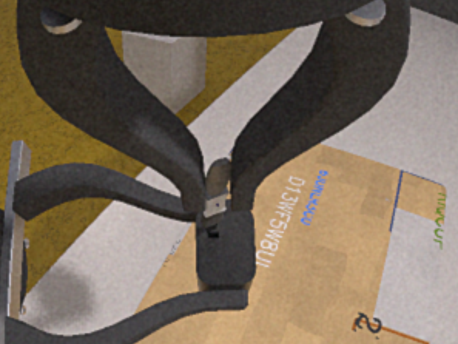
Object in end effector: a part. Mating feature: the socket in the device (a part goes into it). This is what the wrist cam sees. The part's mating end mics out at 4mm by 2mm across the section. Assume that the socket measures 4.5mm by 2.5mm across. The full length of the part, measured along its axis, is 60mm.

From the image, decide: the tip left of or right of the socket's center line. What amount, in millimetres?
Left, 1.1 mm
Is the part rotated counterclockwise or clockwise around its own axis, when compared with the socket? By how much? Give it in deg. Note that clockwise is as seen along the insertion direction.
Unclear from this view: probably between 4° clockwise and 34° counterclockwise. I'd look again from closer, or from another side.
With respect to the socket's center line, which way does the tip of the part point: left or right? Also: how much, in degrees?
Left, 3°
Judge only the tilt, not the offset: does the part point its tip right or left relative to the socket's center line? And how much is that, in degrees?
Left, 3°
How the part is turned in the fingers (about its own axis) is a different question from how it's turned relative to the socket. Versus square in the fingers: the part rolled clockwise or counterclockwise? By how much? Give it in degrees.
Can't tell exactly from this view: probably between 7° counterclockwise and 45° counterclockwise. A closer look or another angle would help.
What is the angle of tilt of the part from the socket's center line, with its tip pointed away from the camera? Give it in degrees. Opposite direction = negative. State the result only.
0
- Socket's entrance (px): (213,235)
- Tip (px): (210,229)
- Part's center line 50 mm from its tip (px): (218,176)
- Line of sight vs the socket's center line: 17°
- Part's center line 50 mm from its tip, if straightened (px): (210,176)
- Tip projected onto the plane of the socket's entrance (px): (210,233)
